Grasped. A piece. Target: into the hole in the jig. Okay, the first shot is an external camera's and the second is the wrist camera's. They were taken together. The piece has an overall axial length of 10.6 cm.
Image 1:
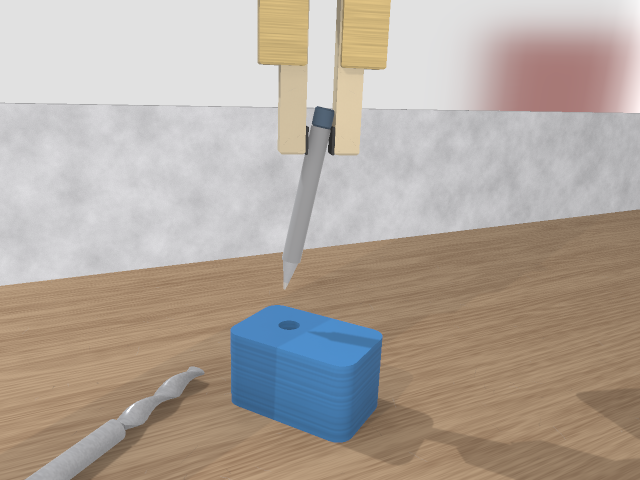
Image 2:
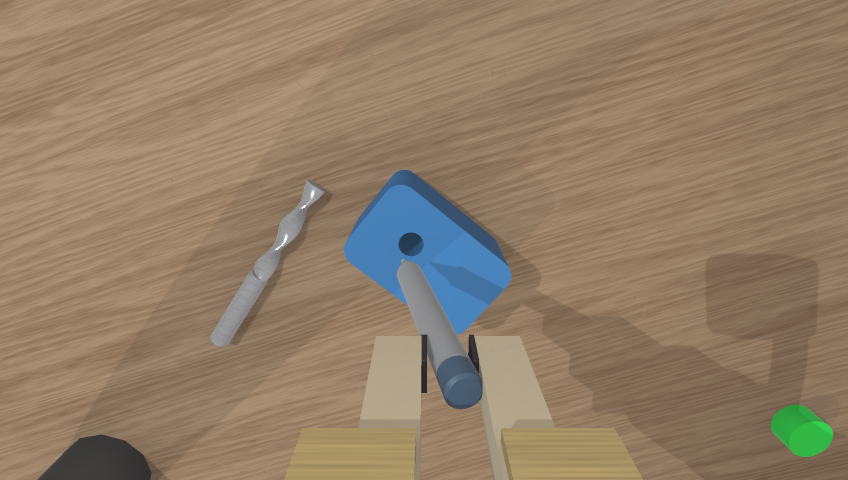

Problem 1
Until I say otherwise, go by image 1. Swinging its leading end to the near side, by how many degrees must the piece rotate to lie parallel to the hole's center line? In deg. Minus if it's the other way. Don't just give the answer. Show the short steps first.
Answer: If it were straight, the piece would be seen about 69° from end-on
It's seen about 71° from end-on
Its tail end leans 71 - 69 = 2° to the far side, so its leading end points to the near side
Answer: -2

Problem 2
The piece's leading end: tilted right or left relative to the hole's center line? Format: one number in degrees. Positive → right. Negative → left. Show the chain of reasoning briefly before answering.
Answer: Leading end at (284, 289)
50 mm back along its center line: (303, 207)
If it were straight, that would be at (286, 205)
The difference has a component of 17.1 px right
At about 1.78 px/mm, that's 17.1 / 1.78 = 9.6 mm
Its tail end leans asin(9.6 / 50) = 11° that way, so its leading end points left
Answer: -11
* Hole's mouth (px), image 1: (289, 325)
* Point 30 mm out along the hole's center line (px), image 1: (290, 278)
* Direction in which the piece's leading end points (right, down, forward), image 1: [-0.23, 0.94, 0.24]
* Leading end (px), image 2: (402, 260)
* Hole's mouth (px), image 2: (411, 244)
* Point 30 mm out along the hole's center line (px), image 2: (409, 265)
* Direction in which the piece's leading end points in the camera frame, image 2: [-0.19, -0.29, 0.94]
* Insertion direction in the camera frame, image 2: [0.00, -0.30, 0.95]
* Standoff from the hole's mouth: 23.3 mm
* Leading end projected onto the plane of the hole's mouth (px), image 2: (404, 244)
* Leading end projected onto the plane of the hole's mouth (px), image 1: (283, 325)

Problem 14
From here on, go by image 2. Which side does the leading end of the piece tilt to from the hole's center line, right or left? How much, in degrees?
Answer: Left, 11°

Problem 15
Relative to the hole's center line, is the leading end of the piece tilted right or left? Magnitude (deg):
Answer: Left, 11°
